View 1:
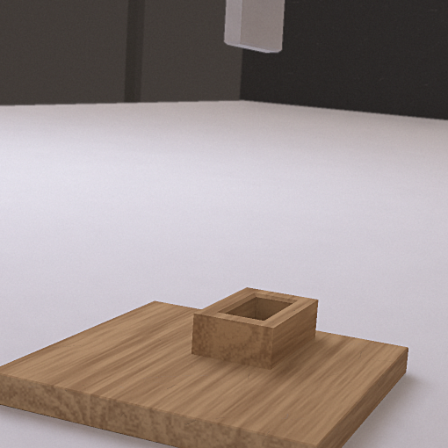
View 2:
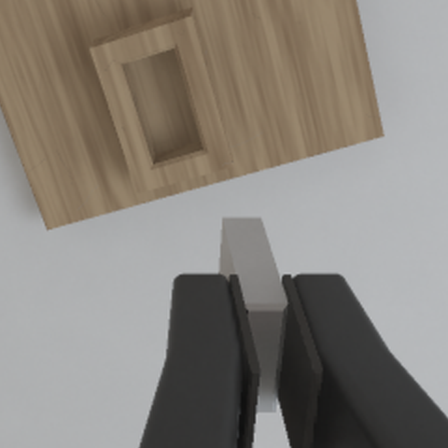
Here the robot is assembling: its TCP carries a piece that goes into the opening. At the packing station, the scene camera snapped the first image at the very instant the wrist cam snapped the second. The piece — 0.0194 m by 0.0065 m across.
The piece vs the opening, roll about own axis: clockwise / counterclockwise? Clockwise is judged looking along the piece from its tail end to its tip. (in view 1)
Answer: Clockwise

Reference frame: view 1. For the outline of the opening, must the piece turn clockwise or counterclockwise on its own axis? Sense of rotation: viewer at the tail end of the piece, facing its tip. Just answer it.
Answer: Counterclockwise

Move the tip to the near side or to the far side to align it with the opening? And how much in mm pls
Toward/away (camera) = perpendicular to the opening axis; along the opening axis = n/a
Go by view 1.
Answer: Near side, 16 mm

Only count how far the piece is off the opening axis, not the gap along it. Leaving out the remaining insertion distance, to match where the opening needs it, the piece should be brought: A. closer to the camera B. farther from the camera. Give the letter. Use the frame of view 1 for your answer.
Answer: A

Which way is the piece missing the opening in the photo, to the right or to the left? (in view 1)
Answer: It's missing it to the left.

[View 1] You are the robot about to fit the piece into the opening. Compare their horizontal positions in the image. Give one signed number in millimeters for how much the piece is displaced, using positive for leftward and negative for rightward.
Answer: +7 mm

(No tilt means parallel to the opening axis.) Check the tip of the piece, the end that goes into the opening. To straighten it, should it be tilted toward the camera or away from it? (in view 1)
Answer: Away from it

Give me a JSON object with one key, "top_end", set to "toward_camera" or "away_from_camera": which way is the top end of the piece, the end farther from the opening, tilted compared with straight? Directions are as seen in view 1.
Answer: {"top_end": "away_from_camera"}

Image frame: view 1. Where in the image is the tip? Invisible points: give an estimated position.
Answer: [253, 48]

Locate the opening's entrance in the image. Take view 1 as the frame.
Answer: [259, 306]

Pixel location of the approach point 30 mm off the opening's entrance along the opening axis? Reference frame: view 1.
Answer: [266, 209]

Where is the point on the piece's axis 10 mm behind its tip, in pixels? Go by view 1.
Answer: [255, 15]

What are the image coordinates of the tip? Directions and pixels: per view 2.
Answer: [237, 266]

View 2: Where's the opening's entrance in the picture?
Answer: [163, 109]

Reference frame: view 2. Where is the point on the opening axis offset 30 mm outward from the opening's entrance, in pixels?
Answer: [158, 144]

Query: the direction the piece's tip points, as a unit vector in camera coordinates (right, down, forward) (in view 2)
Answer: [0.00, -0.52, 0.85]

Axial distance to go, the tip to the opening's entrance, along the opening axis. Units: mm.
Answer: 77 mm

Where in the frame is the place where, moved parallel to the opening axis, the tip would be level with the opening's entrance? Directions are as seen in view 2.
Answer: [226, 138]

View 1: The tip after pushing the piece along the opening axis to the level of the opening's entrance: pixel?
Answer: [236, 291]
